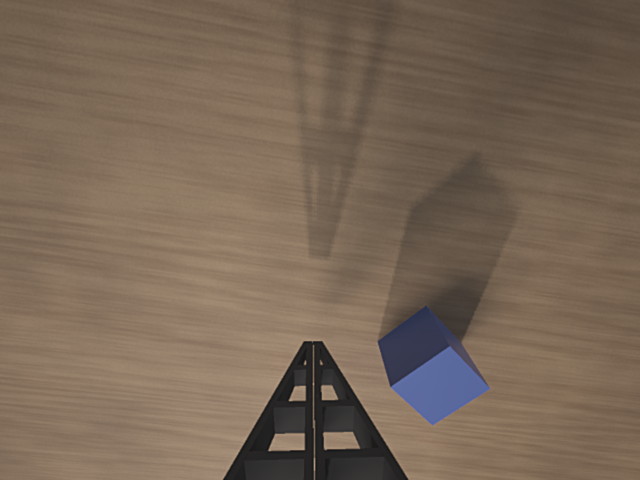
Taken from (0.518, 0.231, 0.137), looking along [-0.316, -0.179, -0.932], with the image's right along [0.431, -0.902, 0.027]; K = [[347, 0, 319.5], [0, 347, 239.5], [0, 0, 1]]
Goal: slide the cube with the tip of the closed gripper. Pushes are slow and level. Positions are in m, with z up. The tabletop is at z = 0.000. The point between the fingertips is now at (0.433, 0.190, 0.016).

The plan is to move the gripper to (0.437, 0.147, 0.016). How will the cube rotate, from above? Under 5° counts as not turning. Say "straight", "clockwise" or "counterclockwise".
counterclockwise
